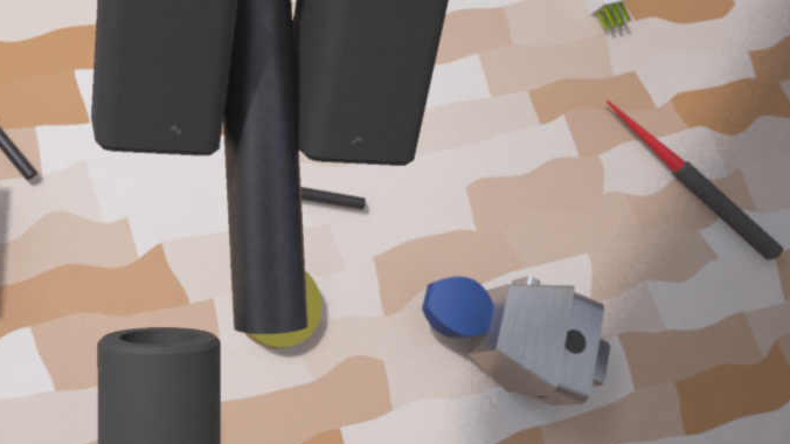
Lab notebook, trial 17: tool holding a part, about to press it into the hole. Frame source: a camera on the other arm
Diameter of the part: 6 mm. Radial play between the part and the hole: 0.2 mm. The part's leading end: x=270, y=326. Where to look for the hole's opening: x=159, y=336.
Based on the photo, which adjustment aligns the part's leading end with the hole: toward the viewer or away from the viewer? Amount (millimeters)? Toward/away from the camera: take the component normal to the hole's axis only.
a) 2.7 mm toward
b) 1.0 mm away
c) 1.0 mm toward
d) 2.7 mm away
c
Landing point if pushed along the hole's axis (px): x=270, y=334
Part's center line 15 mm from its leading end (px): x=261, y=142
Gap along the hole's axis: 0.6 mm
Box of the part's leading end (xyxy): [233, 320, 308, 334]
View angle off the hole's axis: 79.7 deg
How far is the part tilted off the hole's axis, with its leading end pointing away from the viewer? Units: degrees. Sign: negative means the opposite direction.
0.8
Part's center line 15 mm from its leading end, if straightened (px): x=270, y=142
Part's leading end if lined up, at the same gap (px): x=159, y=328
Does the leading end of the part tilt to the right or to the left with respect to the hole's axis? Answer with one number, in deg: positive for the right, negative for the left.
3.0
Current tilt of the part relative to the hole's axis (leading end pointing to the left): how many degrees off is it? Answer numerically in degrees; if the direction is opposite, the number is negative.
-3.0
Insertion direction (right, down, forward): [0.00, 1.00, 0.00]
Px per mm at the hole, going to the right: 12.5
